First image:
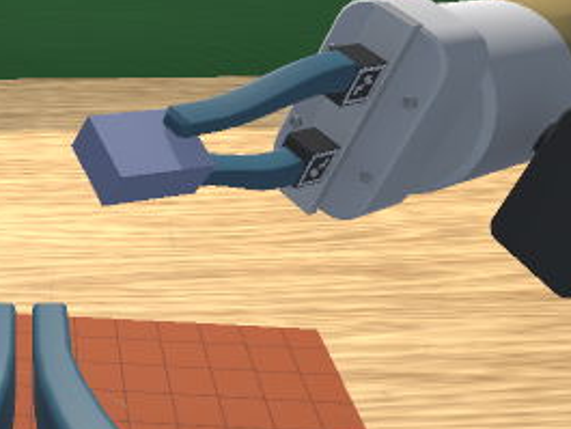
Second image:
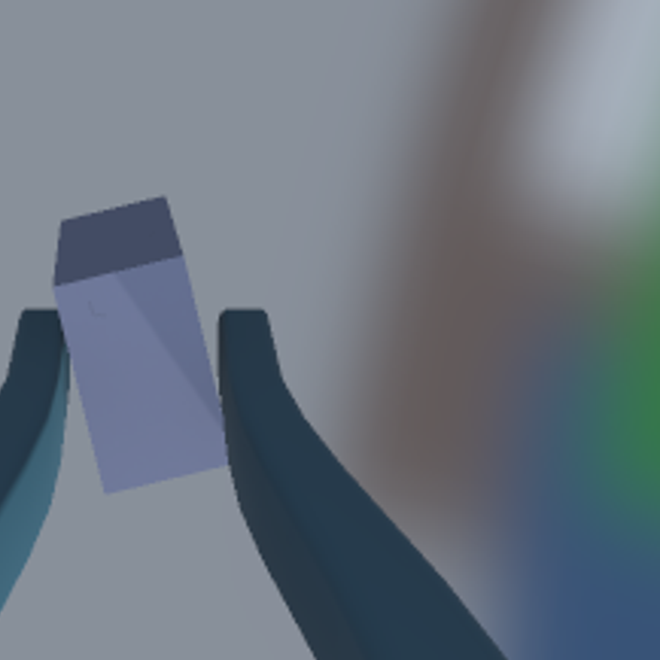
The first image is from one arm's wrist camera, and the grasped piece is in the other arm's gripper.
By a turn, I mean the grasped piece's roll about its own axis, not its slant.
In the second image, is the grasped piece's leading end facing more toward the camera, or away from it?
Away
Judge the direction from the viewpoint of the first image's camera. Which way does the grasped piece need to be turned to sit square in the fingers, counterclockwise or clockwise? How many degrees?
Counterclockwise, 13 deg
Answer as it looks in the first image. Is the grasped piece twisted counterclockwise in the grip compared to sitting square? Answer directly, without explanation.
No
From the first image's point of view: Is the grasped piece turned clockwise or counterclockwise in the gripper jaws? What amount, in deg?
Clockwise, 13 deg
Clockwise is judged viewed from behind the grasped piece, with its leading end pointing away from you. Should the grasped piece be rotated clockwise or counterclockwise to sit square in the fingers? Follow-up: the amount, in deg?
Clockwise, 13 deg
